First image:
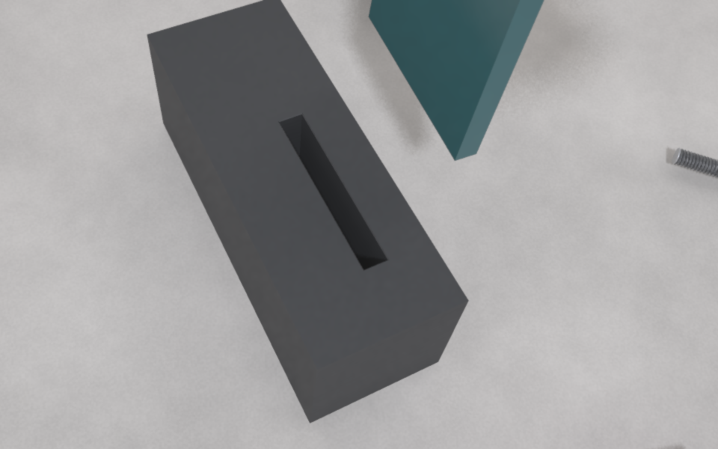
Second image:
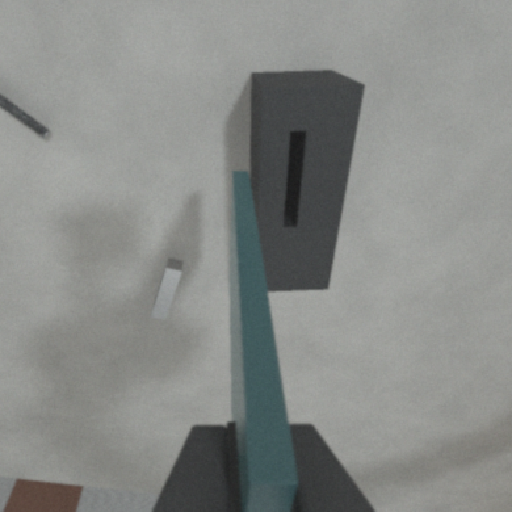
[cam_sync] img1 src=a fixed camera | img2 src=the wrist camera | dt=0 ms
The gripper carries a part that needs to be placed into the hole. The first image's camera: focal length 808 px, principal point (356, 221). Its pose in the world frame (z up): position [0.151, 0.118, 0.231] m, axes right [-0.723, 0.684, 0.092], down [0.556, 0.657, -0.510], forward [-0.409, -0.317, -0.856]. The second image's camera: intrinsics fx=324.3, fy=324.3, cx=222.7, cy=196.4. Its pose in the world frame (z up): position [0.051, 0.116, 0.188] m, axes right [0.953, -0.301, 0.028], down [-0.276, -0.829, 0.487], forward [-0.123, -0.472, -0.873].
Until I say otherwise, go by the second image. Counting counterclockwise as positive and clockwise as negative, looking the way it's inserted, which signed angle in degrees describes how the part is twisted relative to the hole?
-3°

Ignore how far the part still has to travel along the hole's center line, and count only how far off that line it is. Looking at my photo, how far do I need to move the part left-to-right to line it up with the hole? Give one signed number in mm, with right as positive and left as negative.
+28 mm

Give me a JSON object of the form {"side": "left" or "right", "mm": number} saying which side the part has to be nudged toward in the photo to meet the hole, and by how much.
{"side": "right", "mm": 28}

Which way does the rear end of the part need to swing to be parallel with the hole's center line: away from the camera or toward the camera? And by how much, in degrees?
Away, 1 degree

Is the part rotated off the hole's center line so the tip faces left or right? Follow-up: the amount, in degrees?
Right, 1 degree

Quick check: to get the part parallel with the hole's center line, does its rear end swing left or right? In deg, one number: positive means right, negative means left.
+1
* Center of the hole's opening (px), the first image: (331, 187)
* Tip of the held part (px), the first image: (419, 82)
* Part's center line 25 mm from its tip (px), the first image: (441, 10)
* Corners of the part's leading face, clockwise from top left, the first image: (368, 17), (388, 12), (476, 154), (454, 161)
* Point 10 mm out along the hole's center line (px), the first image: (333, 165)
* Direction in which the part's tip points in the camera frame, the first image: [-0.13, 0.51, 0.85]
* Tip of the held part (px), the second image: (237, 224)
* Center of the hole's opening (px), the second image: (293, 183)
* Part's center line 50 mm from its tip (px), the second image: (244, 322)
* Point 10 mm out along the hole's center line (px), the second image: (298, 194)
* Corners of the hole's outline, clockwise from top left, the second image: (290, 131), (306, 131), (296, 227), (283, 228)
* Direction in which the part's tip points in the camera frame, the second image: [0.00, -0.47, 0.88]
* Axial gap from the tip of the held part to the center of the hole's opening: 21 mm
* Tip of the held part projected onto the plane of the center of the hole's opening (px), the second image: (234, 200)
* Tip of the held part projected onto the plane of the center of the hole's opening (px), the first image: (407, 132)

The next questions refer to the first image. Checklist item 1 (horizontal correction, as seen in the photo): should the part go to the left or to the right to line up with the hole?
Left

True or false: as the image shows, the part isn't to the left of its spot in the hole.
True
